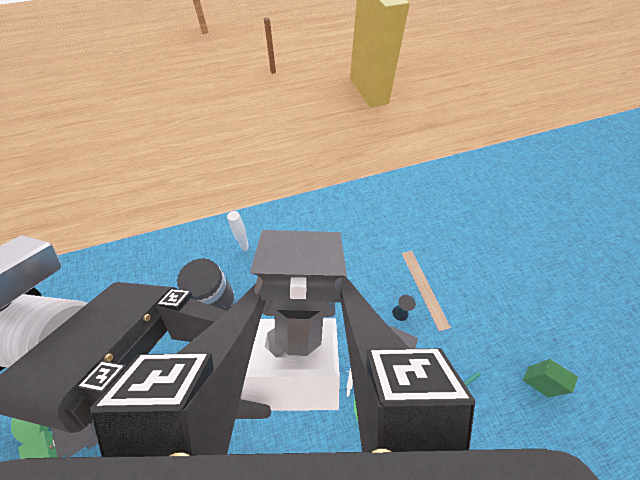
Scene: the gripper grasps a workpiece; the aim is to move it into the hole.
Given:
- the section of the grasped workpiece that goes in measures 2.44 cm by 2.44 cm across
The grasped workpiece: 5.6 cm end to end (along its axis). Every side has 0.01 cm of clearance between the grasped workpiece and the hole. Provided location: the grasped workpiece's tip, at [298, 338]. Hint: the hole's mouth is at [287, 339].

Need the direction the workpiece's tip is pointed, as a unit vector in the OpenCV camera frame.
[-0.04, 0.86, 0.50]
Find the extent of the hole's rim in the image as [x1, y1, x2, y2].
[264, 322, 309, 357]
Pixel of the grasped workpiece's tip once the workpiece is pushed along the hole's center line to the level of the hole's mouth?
[299, 343]
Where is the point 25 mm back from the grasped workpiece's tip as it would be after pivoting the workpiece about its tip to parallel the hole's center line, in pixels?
[296, 302]
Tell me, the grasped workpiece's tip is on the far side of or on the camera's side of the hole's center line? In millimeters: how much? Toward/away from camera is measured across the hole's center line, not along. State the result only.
4.2 mm to the camera's side
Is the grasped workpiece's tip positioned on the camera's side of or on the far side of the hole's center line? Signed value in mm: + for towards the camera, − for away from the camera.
4.2
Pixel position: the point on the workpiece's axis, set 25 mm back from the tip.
[299, 303]
